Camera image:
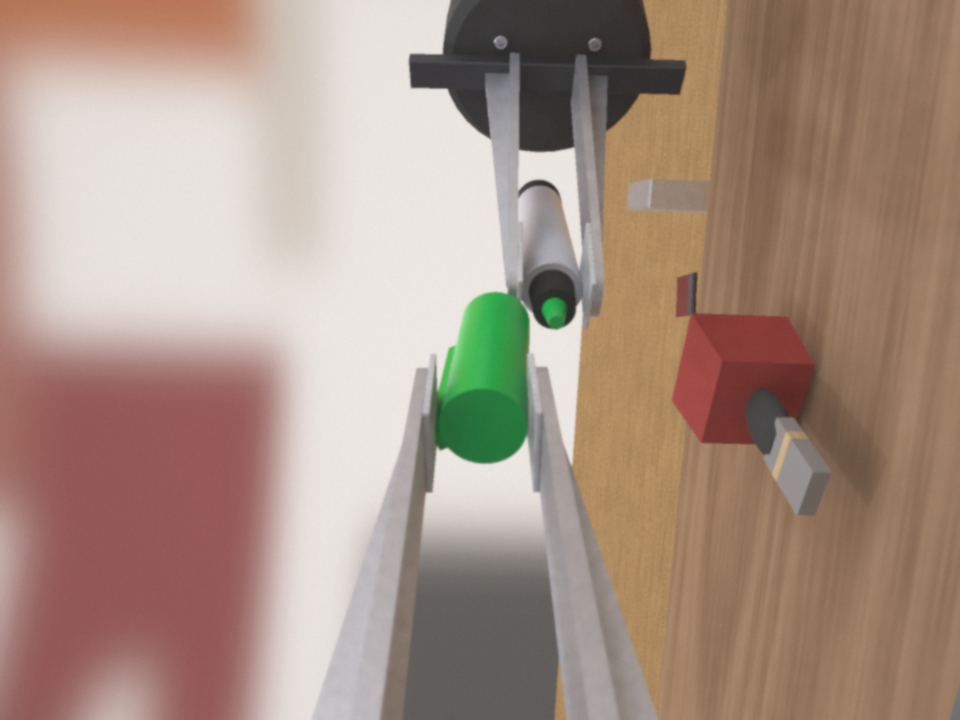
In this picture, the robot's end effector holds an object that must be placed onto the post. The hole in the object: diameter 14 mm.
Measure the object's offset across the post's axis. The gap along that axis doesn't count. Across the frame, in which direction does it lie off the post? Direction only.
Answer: left
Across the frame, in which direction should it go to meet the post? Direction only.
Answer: right
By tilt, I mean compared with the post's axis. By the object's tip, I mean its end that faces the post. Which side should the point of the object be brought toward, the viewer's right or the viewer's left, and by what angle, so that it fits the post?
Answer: The viewer's left, 2°
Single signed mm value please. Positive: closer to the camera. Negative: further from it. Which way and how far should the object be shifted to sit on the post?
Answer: -2.1
